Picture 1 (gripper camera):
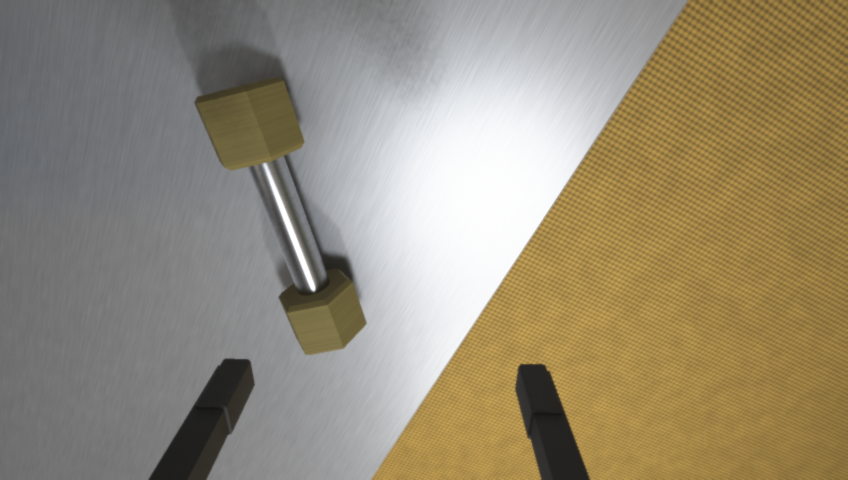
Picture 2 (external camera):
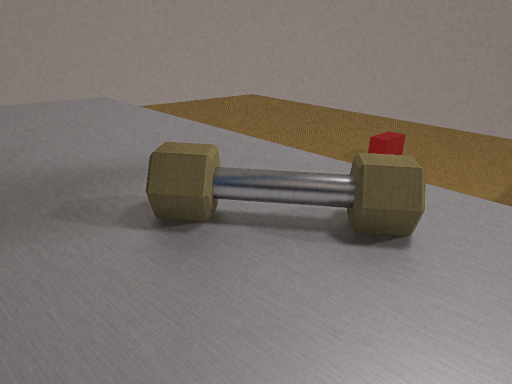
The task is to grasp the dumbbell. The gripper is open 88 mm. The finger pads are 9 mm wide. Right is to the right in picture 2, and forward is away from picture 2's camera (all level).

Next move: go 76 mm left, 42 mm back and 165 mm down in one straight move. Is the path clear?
No.
